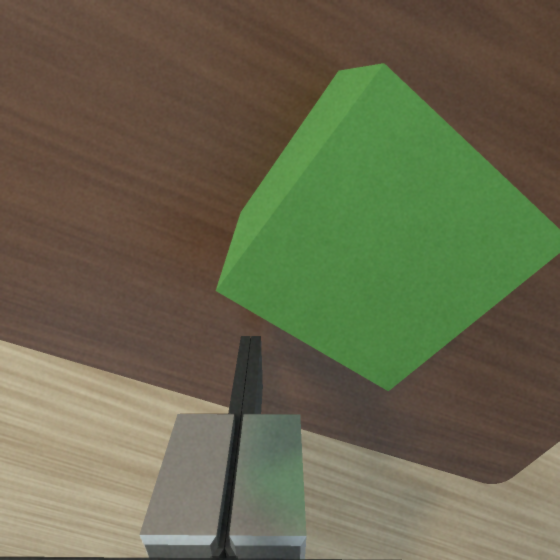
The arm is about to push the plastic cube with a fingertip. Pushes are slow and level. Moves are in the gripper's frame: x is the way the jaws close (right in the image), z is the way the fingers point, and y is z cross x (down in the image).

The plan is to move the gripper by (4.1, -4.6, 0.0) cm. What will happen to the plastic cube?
It slides, and turns counterclockwise by about 40° (seen from above).

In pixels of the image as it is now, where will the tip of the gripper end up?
(397, 234)

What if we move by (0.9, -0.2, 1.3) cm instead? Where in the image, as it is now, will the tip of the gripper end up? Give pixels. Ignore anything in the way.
(280, 332)

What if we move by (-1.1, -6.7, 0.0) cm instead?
(197, 152)

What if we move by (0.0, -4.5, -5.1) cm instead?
(215, 371)

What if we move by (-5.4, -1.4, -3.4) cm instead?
(7, 415)
